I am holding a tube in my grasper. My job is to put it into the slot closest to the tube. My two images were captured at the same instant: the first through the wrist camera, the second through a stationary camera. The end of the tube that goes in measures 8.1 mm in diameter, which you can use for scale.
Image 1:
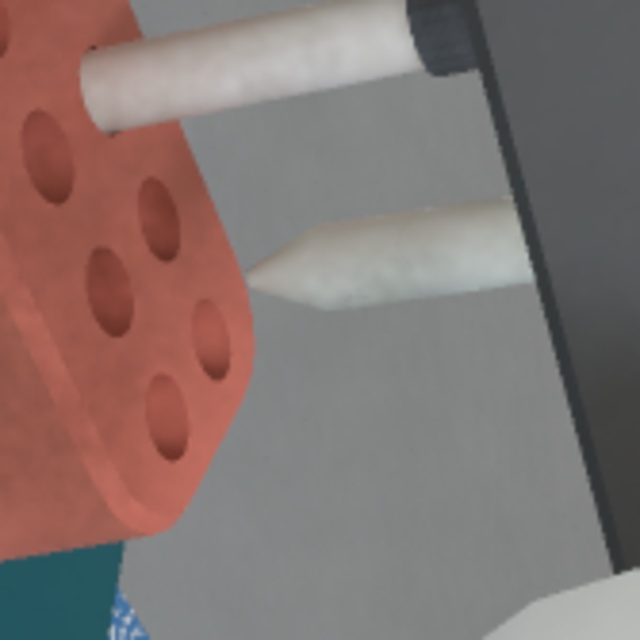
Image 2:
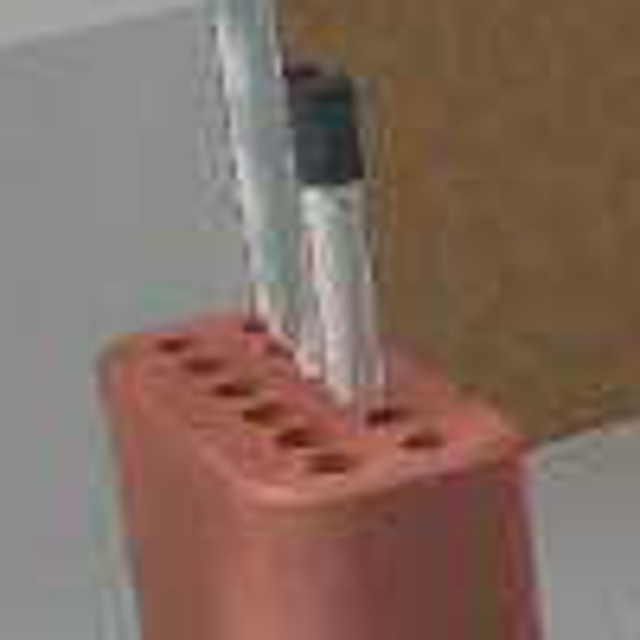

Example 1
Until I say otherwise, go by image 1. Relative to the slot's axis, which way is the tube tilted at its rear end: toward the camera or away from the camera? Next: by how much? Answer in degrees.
0°
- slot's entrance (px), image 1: [110, 292]
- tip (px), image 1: [251, 278]
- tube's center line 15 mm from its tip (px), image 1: [404, 256]
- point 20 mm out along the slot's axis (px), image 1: [309, 254]
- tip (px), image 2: [291, 349]
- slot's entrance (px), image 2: [302, 437]
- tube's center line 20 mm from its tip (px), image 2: [272, 216]
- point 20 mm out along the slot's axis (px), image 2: [284, 306]
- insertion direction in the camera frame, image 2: [0.11, 0.92, 0.38]
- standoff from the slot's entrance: 14 mm
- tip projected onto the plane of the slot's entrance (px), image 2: [303, 439]
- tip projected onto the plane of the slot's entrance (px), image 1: [114, 304]
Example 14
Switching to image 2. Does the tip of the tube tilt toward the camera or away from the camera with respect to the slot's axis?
away
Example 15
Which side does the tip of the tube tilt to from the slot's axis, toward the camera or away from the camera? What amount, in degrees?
2° away
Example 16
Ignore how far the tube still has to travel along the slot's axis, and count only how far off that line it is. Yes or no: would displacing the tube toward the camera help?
No
